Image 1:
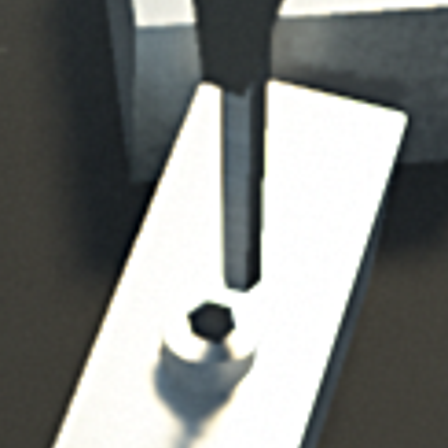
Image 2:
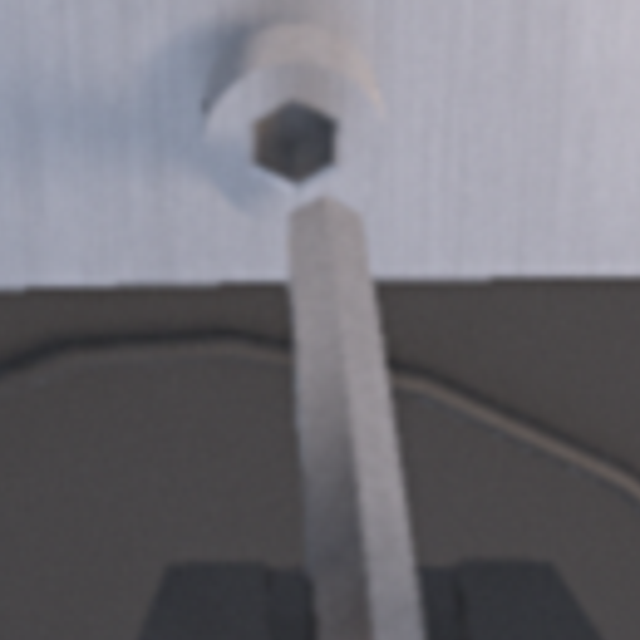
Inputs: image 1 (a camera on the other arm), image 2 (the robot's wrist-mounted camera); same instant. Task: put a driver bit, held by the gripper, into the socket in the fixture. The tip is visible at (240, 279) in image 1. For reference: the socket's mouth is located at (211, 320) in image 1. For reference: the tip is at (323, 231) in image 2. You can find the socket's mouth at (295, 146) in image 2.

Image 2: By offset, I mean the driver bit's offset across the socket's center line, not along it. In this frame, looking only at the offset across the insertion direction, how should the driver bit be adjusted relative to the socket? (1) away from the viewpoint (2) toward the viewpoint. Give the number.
2
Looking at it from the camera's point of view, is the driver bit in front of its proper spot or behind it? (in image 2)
behind
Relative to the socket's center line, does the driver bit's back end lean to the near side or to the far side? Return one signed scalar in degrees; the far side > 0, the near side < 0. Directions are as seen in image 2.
-4
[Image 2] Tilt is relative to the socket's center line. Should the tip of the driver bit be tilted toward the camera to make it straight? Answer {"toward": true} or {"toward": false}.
{"toward": true}
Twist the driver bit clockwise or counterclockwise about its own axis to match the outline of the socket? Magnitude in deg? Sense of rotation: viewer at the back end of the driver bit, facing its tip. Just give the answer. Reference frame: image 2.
1 degree counterclockwise
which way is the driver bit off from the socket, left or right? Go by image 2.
right
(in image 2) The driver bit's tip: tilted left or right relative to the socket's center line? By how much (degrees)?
0 degrees
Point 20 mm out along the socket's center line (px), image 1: (223, 209)
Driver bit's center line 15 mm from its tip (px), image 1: (242, 191)
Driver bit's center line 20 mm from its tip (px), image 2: (340, 385)
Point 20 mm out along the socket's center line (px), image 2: (310, 300)
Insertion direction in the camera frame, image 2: [0.03, -0.57, 0.82]
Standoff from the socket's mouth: 7.0 mm
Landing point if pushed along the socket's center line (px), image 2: (318, 181)
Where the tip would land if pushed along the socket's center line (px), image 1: (236, 316)
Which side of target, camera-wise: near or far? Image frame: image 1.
Far.
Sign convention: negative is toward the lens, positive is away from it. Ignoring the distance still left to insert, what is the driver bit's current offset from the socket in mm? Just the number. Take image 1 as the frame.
0.9
